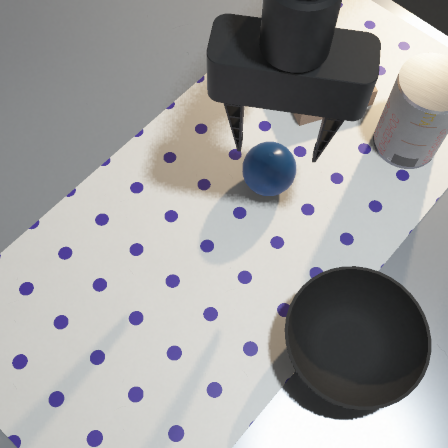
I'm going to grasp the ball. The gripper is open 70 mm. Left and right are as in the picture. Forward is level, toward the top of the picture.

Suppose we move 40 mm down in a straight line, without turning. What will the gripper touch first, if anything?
Nothing
